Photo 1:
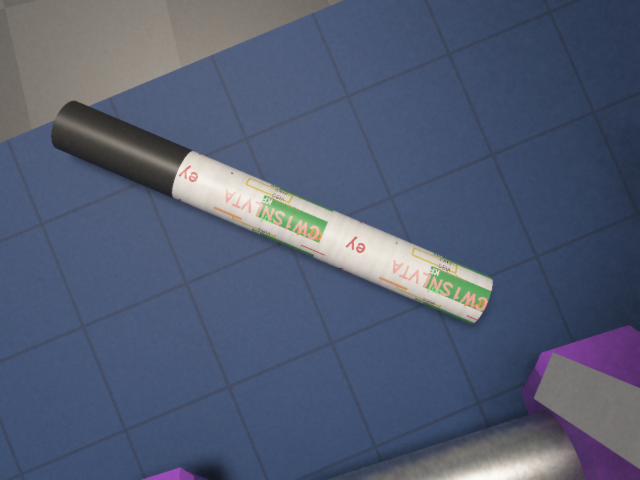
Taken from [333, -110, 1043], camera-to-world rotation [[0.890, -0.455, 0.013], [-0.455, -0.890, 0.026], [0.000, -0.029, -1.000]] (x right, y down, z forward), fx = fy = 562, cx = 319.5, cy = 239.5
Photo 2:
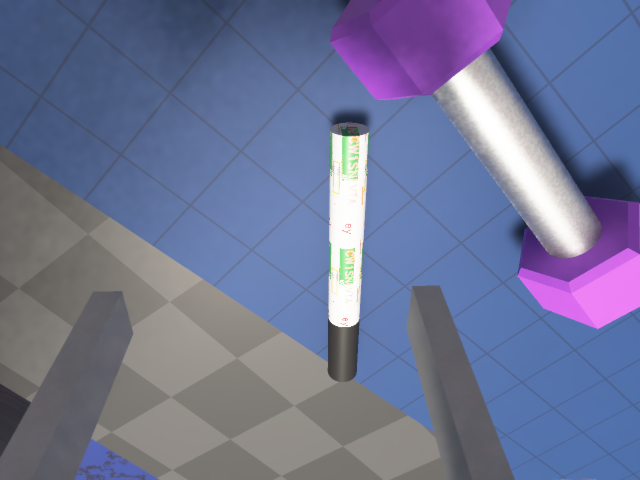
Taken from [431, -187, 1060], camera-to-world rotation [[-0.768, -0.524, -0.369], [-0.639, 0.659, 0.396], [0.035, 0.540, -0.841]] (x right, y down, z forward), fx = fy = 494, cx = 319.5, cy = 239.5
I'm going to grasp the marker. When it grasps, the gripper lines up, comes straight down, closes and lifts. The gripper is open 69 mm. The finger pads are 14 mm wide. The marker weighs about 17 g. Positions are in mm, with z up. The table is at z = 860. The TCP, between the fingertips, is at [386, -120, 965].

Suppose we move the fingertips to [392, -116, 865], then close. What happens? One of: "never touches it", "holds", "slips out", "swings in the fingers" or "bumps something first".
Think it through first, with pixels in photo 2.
Open fingertips: [181, 148] and [347, 147]
Their height above the table: 5 mm
Way in: a finger hits the marker at [352, 170].
Answer: bumps something first

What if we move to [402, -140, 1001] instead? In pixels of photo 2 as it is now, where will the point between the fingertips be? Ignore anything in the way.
[255, 331]

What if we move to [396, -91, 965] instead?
[174, 355]

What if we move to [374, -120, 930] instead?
[307, 252]

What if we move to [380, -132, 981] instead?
[321, 333]
